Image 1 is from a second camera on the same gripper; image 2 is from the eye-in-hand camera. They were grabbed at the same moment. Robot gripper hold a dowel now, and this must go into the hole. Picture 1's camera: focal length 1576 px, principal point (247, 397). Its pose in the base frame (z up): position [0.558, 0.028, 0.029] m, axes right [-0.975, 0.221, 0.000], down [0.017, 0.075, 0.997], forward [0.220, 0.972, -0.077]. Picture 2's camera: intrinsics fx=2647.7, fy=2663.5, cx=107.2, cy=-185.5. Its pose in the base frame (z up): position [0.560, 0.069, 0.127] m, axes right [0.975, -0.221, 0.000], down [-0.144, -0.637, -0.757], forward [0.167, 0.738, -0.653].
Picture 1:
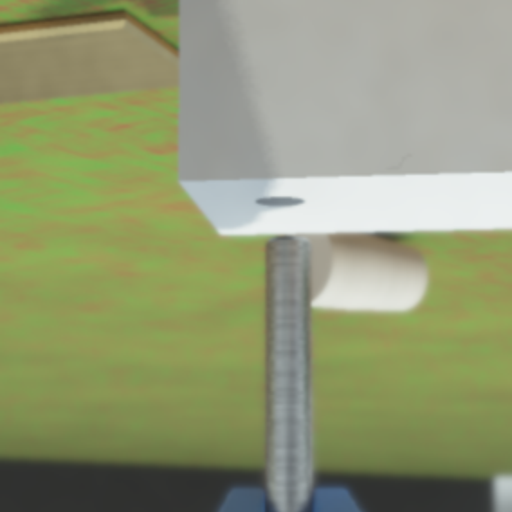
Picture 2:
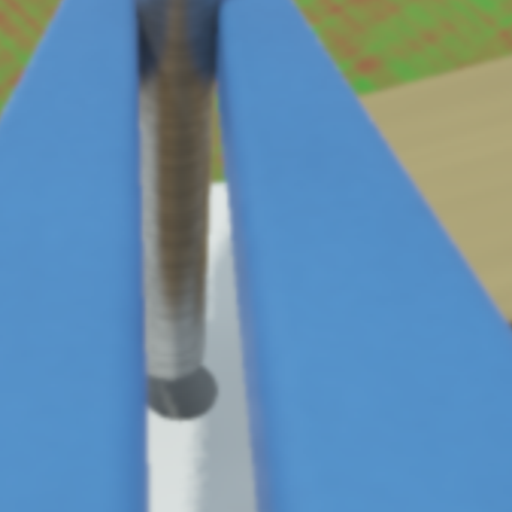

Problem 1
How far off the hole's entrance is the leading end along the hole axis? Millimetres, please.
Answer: 3.3 mm
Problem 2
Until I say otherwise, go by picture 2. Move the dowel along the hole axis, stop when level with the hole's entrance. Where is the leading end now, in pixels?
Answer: (168, 389)
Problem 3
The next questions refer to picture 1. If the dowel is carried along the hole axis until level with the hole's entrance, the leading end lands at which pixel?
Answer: (288, 201)
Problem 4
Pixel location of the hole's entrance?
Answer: (280, 201)
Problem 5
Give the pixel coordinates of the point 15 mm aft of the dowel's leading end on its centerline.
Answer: (288, 411)
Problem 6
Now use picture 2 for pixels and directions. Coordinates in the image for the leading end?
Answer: (169, 354)
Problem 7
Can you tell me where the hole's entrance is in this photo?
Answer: (180, 389)
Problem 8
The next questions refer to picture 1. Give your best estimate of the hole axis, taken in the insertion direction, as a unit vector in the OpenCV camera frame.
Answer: [0.00, -1.00, 0.08]
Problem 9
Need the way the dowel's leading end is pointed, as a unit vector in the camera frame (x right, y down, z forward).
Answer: [0.00, -1.00, 0.08]
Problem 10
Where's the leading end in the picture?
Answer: (288, 238)
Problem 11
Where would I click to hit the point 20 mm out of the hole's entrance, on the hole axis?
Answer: (280, 431)
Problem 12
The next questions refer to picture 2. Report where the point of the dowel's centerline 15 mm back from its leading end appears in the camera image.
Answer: (173, 177)
